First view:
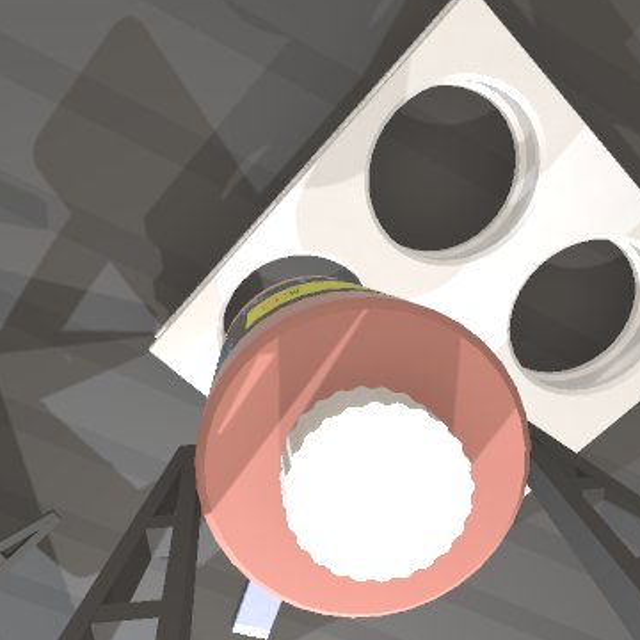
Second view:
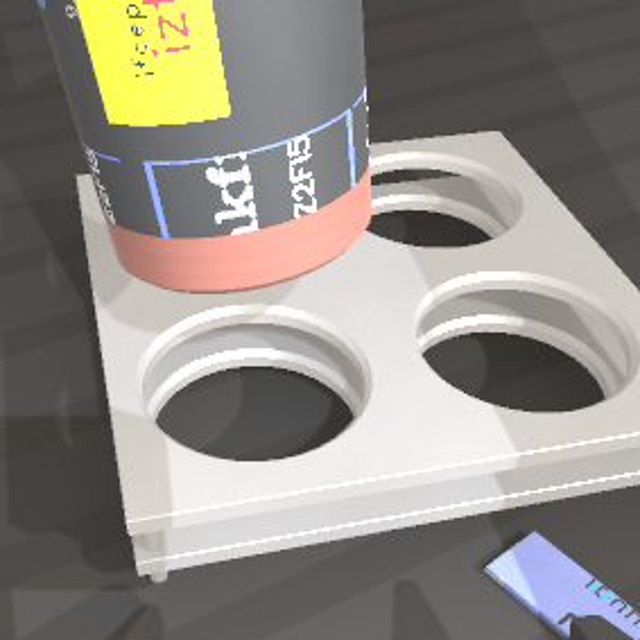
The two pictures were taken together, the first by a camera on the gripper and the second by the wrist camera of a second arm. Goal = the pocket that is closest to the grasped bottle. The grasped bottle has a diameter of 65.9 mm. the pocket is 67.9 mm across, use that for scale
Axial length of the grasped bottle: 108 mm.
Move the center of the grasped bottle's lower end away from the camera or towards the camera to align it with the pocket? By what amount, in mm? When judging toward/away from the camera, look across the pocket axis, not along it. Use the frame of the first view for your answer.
2 mm away
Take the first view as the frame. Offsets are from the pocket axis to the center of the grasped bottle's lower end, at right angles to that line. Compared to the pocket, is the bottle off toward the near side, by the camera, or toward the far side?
Toward the near side, 2 mm.
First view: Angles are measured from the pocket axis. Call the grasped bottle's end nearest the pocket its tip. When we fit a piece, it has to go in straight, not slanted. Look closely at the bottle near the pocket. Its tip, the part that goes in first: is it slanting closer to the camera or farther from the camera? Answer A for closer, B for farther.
B
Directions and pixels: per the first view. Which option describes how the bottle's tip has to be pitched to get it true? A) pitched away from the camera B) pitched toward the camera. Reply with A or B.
B
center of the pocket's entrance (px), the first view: [300, 335]
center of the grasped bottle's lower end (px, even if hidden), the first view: [312, 369]
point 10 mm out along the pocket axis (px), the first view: [302, 342]
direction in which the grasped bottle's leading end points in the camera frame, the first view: [-0.02, -0.18, 0.98]
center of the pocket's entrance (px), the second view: [253, 375]
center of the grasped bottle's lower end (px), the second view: [243, 230]
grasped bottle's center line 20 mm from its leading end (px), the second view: [228, 149]
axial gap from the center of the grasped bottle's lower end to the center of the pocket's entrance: 46 mm
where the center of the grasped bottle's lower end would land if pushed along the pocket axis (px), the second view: [248, 373]
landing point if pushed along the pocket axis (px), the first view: [300, 330]
